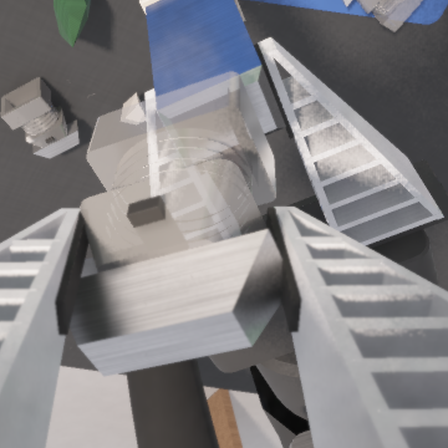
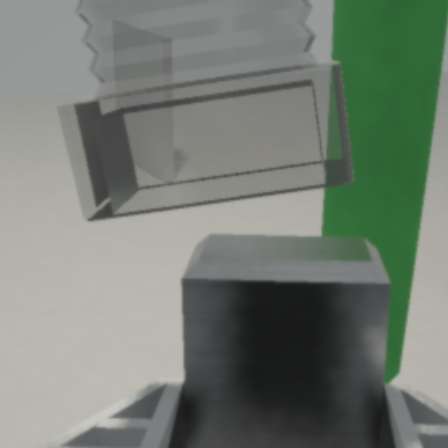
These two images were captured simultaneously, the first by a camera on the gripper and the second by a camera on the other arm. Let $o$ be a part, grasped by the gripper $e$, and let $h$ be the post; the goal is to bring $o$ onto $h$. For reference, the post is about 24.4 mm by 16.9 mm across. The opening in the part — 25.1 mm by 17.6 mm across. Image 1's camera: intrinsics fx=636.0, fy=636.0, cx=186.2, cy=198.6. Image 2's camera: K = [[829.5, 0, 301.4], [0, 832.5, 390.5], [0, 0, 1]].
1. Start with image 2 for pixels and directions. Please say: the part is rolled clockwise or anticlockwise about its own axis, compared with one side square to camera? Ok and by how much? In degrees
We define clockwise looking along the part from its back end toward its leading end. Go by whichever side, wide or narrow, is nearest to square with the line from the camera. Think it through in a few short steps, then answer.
Across its leading end, its midline runs from (103, 204) to (348, 169)
Square to the camera, that would run from (101, 206) to (347, 167)
So it's rolled about 6° clockwise
So: 6° clockwise
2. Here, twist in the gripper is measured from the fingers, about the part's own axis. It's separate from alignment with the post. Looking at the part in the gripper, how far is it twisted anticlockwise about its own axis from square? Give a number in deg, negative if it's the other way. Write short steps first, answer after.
Across its leading end, its midline runs from (103, 204) to (348, 169)
Square in the fingers, that would run from (122, 195) to (340, 177)
So it's rolled about 23° anticlockwise
So: 23
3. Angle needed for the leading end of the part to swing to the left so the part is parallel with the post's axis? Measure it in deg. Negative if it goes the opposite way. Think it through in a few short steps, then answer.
Leading end at (225, 187)
10 mm back along its center line: (210, 103)
If it were straight, that would be at (224, 102)
The difference has a component of 13.8 px to the left
At about 8.28 px/mm, that's 13.8 / 8.28 = 1.7 mm
Its back end leans asin(1.7 / 10) = 10° that way, so its leading end points to the right
So: 10
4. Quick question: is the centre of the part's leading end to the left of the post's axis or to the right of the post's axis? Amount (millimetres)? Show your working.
Leading end at (225, 187), post at (286, 246)
Gap along the axis ≈ 6.5 mm
Pushed straight on, it lands at (225, 238)
Its miss has a component of 61.4 px to the left
Scale that way ≈ 7.89 px/mm
Offset = 61.4 / 7.89 = 7.8 mm
So: 7.8 mm left
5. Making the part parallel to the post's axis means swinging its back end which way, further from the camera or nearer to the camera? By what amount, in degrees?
1° nearer
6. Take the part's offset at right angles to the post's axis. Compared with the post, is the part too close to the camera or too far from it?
Too far
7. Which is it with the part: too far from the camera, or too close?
Too far from the camera, 4.2 mm.
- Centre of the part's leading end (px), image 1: (186, 139)
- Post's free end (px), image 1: (224, 123)
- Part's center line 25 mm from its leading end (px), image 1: (177, 220)
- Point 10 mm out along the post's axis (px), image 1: (230, 148)
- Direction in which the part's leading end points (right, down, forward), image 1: [0.06, -0.65, 0.76]
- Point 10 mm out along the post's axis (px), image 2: (288, 164)
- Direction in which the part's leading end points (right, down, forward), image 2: [0.14, 0.91, 0.38]
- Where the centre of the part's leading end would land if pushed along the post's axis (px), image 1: (183, 123)
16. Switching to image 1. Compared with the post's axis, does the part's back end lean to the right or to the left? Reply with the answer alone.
Left
